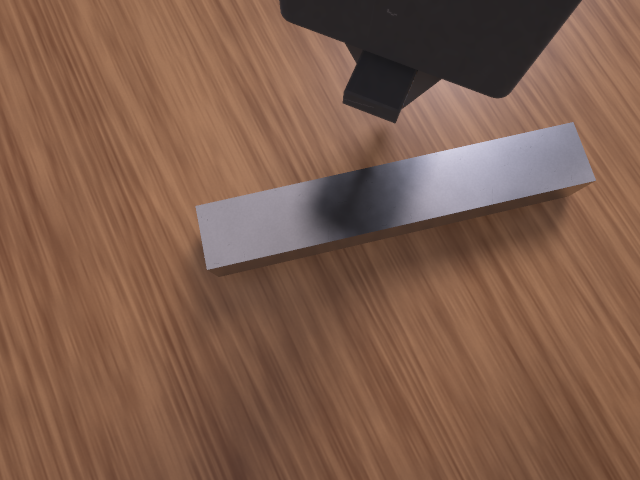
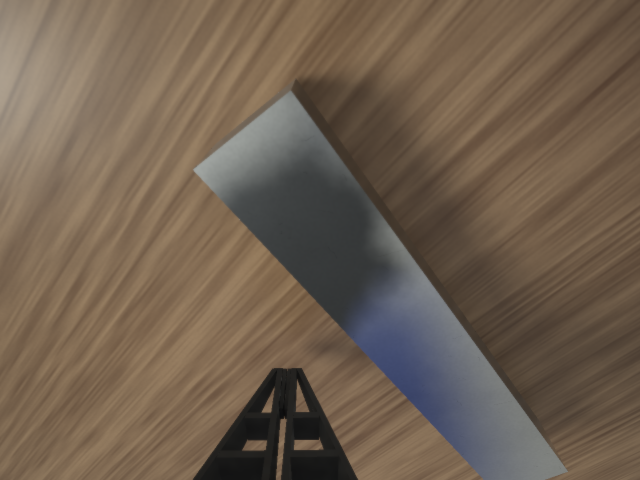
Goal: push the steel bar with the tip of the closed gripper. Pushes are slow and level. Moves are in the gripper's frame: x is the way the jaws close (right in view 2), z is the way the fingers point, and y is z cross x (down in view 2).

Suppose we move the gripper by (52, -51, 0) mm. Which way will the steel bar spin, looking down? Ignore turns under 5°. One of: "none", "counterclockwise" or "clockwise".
clockwise
